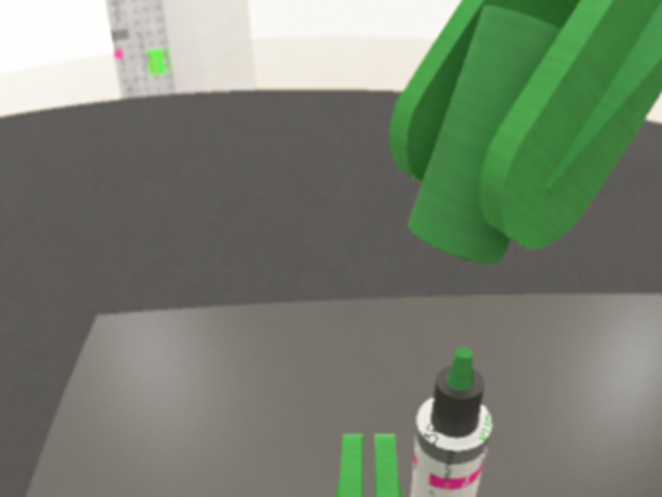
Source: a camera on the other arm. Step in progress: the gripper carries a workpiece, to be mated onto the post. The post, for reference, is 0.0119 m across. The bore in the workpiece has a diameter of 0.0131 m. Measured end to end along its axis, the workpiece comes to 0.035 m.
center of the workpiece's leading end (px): (455, 241)
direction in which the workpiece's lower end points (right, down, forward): [-0.29, 0.80, 0.53]
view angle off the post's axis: 48°
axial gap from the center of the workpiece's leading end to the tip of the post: 36 mm
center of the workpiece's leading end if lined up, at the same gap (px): (483, 199)
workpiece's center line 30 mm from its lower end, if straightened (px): (470, 46)
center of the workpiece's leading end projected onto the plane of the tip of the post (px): (439, 403)
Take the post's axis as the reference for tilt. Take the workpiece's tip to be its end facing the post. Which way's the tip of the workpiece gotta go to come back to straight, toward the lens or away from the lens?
Away
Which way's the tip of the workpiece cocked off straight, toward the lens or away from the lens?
Toward
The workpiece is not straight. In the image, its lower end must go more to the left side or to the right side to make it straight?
right
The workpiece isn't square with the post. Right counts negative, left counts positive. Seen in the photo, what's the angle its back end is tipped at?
-15°
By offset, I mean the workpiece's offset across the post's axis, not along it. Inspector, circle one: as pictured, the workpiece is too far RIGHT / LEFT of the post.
Left
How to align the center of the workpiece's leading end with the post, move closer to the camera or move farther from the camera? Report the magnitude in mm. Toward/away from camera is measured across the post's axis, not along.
farther, 15 mm
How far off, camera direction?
15 mm too close to the camera.
